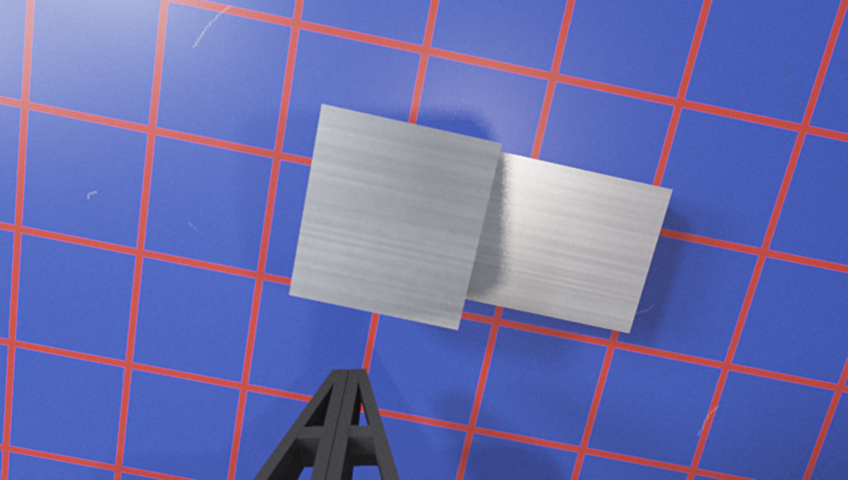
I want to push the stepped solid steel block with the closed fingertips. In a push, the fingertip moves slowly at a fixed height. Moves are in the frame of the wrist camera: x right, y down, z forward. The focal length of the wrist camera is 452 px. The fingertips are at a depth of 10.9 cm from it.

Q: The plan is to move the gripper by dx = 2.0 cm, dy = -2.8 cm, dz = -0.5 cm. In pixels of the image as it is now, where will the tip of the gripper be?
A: (435, 265)

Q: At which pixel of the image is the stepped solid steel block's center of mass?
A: (456, 221)

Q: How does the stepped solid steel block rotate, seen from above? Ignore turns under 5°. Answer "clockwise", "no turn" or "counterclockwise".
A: no turn

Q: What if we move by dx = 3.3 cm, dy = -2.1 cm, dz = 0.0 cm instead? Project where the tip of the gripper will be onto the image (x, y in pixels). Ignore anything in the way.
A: (487, 293)

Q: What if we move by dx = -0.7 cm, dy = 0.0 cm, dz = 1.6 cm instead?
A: (335, 361)
